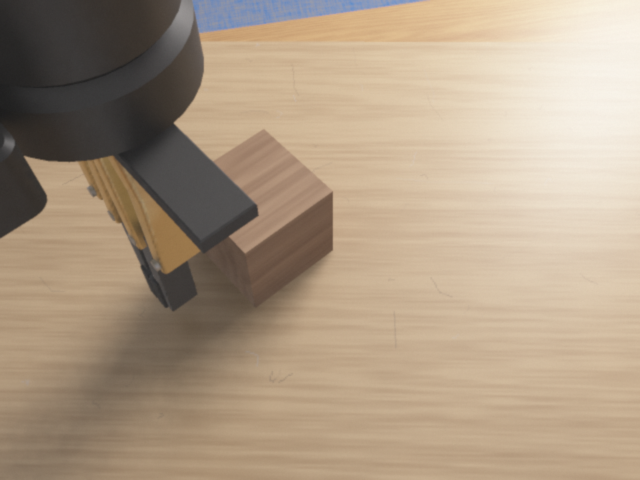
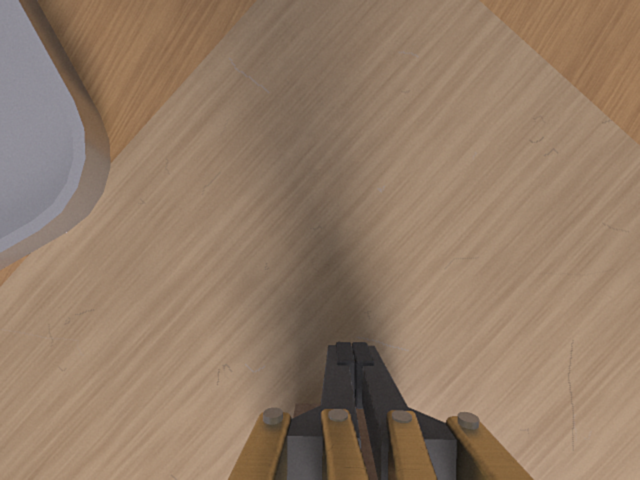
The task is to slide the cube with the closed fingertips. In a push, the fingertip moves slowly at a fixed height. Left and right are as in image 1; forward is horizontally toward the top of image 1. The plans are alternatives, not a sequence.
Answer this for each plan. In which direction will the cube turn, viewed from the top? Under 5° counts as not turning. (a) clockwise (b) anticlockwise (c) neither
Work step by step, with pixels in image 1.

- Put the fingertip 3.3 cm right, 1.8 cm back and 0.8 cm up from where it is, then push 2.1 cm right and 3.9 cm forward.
Center of mass: [259, 218]
Path: [241, 315] to [292, 238]
Looking along the push, its line passes 1.9 cm right of the center of mass.
Pushing on the right turns it counterclockwise.
Answer: b

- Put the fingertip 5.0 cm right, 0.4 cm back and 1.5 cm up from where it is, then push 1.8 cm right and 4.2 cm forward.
Center of mass: [259, 218]
Path: [282, 280] to [324, 200]
Looking along the push, its line passes 2.6 cm right of the center of mass.
Pushing on the right turns it counterclockwise.
Answer: b

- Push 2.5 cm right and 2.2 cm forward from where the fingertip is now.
Center of mass: [259, 218]
Path: [173, 288] to [233, 246]
The line of the push goes through the center of mass.
That leaves almost no lever to turn it.
Answer: c
